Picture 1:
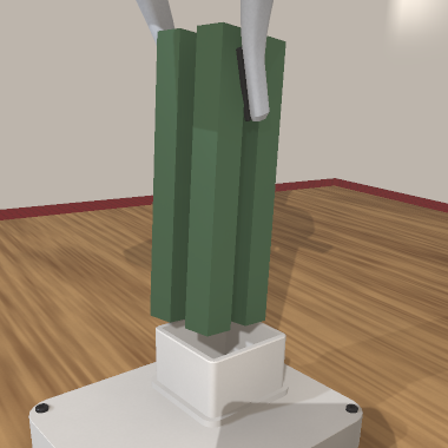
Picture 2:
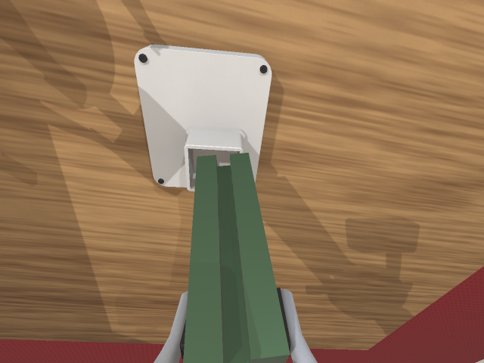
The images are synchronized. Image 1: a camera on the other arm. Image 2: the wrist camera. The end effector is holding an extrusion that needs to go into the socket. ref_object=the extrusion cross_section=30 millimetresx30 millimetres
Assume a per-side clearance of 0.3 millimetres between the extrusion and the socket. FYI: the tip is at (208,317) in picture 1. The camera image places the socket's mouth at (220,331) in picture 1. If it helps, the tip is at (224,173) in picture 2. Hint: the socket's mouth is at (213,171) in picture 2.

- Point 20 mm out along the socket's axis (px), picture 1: (221,279)
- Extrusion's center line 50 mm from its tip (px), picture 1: (215,180)
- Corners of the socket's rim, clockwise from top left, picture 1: (161,327), (226,308), (280,334), (213,359)
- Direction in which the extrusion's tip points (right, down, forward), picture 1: [-0.06, 0.97, 0.23]
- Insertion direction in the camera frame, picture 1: [-0.04, 0.94, 0.34]
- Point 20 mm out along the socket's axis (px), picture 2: (211,191)
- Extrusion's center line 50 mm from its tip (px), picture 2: (229,243)
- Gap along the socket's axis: 2.8 mm
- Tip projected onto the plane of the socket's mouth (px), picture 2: (224,171)
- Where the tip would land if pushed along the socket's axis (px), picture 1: (208,324)
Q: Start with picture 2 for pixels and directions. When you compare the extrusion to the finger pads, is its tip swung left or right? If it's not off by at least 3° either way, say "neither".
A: Left
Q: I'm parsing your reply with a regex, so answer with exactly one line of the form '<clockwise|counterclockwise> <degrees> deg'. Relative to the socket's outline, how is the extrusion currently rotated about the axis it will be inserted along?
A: counterclockwise 6 deg
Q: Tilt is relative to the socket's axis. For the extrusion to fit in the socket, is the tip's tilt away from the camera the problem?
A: No
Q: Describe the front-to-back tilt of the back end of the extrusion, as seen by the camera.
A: Leaning away from the camera
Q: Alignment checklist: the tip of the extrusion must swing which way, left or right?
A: right
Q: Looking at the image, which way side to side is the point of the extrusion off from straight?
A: Left
